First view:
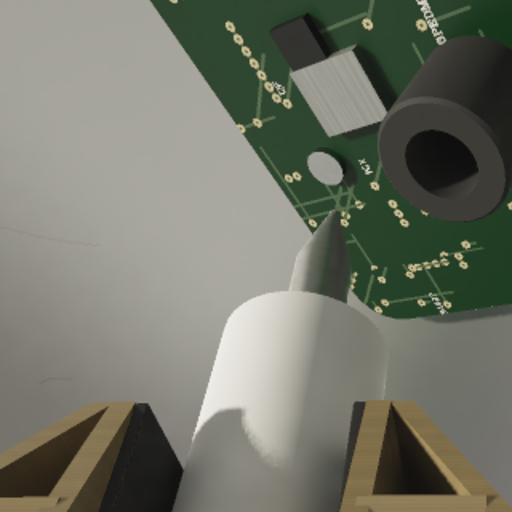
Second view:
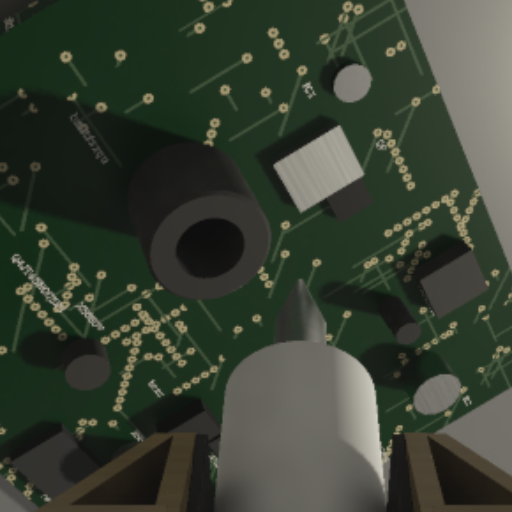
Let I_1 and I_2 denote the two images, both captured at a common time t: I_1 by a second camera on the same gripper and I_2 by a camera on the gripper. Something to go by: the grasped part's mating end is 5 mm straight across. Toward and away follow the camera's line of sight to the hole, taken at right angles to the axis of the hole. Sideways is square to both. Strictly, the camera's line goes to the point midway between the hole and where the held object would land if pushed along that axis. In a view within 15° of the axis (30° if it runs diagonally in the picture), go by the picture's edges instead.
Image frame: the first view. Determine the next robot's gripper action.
Tilt the grasped part's back end 15° left and 10° away from the camera, pivoting on its tip. Move the grasped part 5.8 mm right and 4.2 mm towards the camera. Then push it straight in.
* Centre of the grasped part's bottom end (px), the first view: (334, 212)
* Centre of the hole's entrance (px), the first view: (441, 165)
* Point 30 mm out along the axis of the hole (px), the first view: (303, 384)
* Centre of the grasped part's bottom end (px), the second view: (300, 281)
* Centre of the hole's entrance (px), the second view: (210, 248)
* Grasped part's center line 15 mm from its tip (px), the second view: (300, 377)
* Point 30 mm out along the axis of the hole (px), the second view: (295, 434)
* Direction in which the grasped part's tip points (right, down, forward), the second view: [0.00, -0.58, 0.82]
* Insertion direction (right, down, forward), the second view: [-0.31, -0.55, 0.78]
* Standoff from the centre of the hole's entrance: 9.4 mm
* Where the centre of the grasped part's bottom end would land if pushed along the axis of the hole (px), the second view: (273, 235)
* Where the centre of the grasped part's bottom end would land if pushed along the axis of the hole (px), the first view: (375, 156)
